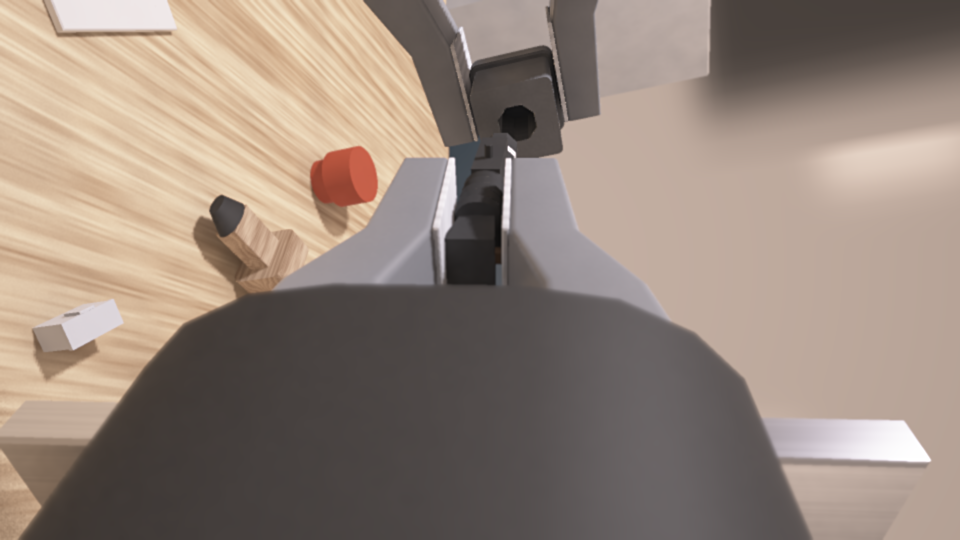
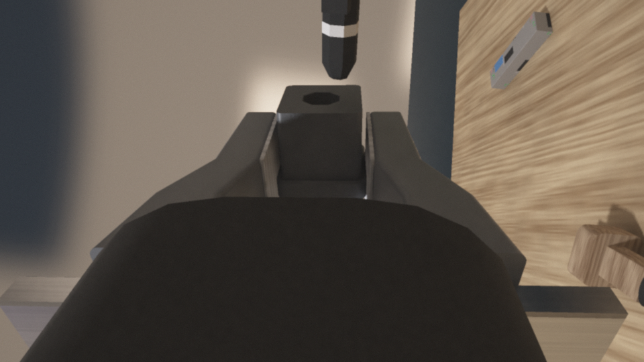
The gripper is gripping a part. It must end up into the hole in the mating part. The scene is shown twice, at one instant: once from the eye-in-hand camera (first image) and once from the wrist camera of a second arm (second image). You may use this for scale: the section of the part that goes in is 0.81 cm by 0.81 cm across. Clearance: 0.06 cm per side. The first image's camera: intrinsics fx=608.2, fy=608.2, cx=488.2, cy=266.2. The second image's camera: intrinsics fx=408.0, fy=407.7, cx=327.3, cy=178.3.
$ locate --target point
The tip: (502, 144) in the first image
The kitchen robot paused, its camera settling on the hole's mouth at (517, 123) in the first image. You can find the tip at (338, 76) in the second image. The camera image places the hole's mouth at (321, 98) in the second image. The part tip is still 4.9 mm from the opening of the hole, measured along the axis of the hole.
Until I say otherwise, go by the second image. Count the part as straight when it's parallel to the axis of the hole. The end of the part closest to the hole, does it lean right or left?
It leans left.
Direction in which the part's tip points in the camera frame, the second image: [-0.02, 0.81, 0.59]
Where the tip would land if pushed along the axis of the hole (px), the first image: (502, 136)
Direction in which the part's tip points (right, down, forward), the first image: [0.10, -0.50, 0.86]

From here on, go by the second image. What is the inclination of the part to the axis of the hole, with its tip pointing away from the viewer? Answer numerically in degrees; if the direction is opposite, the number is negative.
+5

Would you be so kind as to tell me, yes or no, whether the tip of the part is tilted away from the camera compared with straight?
Yes
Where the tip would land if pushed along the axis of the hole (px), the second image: (338, 94)
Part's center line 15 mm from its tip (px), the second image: (340, 15)
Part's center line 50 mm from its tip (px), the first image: (478, 232)
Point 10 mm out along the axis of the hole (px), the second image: (320, 58)

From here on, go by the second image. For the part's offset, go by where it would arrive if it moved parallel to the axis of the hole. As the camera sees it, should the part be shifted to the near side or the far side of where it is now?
the near side

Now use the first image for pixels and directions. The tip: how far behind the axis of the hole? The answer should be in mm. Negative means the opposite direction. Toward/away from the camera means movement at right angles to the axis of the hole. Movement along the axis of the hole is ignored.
+4
